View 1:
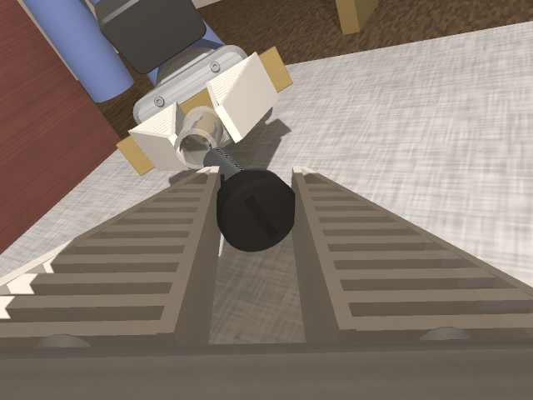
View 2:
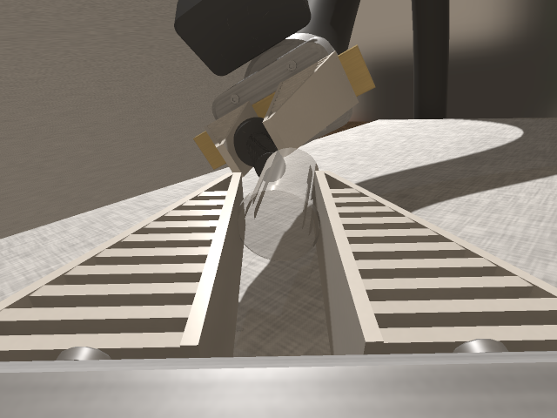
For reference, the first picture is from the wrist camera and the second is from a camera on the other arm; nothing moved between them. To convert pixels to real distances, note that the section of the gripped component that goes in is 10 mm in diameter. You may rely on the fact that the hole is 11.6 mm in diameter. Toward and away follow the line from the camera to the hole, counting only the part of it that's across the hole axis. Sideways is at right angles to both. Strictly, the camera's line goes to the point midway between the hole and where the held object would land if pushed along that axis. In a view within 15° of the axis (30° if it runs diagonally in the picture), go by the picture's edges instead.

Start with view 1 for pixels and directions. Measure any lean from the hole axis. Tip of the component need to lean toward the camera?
Yes
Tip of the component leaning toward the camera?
No
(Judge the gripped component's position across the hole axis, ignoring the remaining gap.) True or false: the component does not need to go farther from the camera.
False
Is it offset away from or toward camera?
Toward
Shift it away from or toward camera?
Away
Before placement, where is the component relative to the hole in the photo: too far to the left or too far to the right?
It's too far to the right.
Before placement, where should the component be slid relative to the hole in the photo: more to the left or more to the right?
It should be slid more to the left.
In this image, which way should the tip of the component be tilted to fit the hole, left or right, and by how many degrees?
Right, 18 degrees
